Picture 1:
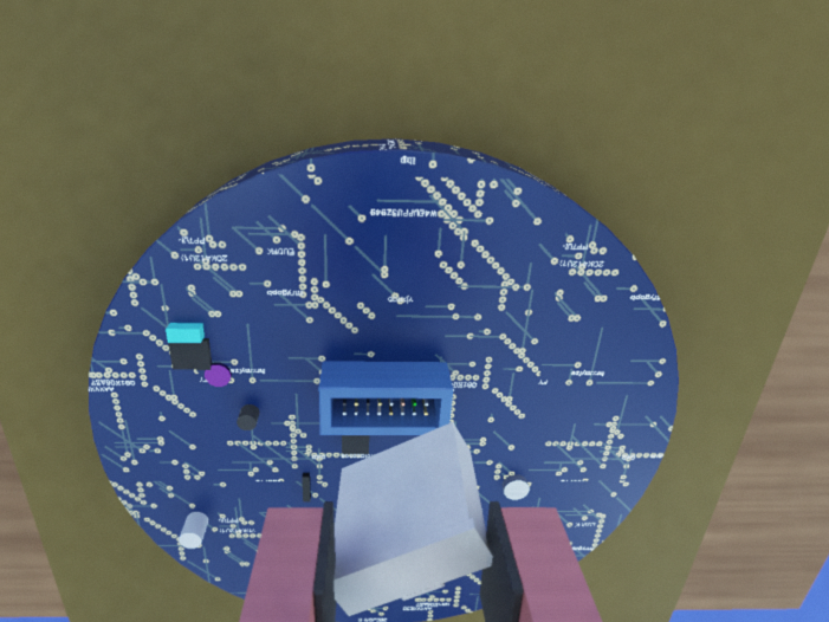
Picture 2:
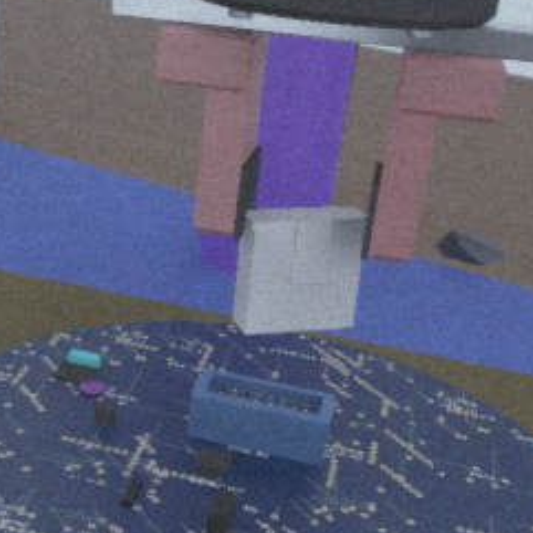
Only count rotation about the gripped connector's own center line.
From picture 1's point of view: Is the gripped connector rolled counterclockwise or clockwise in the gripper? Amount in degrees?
29.0° counterclockwise
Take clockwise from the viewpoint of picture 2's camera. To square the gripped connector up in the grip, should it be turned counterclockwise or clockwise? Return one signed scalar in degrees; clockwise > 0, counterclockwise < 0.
29.0
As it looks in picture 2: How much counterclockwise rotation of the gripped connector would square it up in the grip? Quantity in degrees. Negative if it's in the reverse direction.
-29.0
